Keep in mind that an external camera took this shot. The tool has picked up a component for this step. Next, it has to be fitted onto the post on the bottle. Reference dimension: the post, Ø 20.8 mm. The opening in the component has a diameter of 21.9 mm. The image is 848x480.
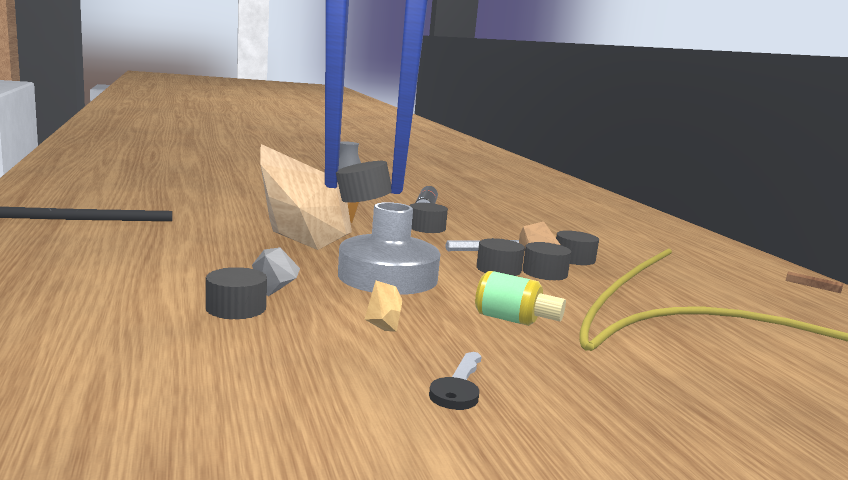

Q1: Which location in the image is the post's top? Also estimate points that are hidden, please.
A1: (393, 206)
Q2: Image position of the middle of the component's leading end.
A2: (367, 195)
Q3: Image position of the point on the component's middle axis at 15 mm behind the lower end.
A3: (361, 167)
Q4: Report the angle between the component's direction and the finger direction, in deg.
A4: 16 deg
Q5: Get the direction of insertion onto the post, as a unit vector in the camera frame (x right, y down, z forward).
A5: [-0.09, 0.96, 0.27]
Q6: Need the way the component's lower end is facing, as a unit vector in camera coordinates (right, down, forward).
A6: [0.18, 0.95, 0.27]
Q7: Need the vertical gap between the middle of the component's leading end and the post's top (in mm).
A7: 6 mm
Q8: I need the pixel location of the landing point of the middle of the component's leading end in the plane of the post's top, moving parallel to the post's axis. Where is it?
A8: (366, 207)
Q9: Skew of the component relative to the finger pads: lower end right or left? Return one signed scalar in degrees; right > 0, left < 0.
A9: +16
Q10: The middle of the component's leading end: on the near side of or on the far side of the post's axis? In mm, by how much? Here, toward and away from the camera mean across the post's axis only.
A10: Unclear from this view: somewhere between 13 mm to the near side and 2 mm to the near side. A closer look or another angle would help.
